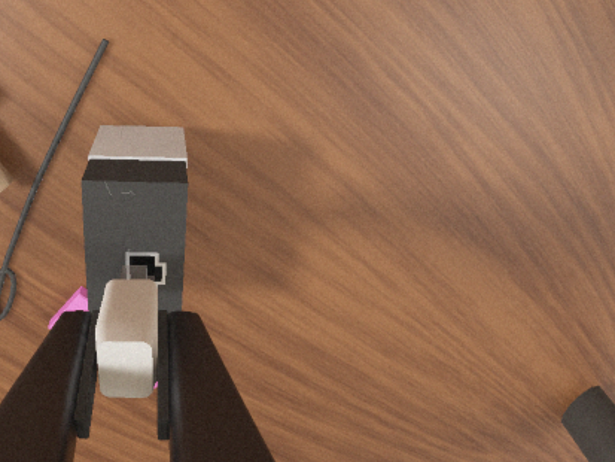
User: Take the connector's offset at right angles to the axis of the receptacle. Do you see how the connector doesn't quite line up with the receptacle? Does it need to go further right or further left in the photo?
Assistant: It needs to go further right.
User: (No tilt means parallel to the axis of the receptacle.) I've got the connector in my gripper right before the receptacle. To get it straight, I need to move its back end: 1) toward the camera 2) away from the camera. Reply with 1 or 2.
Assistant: 2
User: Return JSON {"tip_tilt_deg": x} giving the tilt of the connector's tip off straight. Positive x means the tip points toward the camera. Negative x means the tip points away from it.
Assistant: {"tip_tilt_deg": -12}
